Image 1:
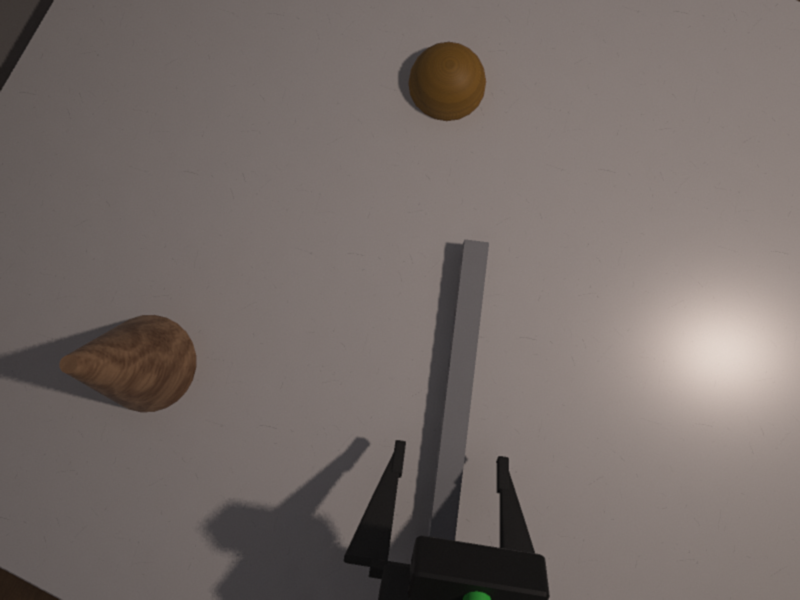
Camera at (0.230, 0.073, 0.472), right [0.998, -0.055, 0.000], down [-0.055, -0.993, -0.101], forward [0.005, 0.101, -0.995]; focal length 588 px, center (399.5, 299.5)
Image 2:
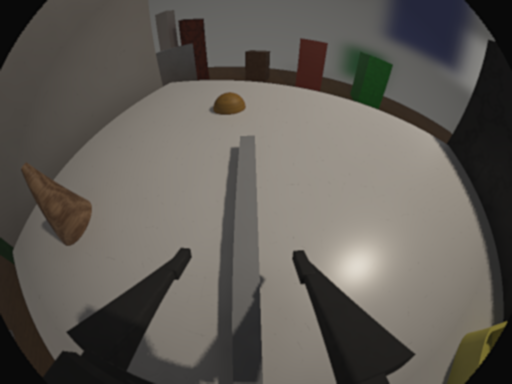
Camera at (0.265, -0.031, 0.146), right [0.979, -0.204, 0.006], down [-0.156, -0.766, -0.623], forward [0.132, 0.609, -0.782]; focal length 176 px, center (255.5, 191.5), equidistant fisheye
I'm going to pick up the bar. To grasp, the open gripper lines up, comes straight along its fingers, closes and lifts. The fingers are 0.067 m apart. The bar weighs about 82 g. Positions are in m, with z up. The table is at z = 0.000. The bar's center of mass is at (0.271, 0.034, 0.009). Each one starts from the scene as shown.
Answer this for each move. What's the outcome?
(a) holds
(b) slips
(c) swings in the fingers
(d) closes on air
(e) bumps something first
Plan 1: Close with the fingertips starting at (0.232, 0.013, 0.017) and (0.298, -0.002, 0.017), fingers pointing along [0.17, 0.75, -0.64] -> a
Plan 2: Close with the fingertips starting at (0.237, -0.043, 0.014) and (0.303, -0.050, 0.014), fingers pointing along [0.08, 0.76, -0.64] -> a
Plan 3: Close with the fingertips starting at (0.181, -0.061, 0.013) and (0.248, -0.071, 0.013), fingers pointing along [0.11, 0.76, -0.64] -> e
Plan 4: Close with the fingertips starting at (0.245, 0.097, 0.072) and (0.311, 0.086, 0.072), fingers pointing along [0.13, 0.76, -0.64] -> d
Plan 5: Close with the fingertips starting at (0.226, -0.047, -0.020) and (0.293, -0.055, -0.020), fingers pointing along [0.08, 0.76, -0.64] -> e
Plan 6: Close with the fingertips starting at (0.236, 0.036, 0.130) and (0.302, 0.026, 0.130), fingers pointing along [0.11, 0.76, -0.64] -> d
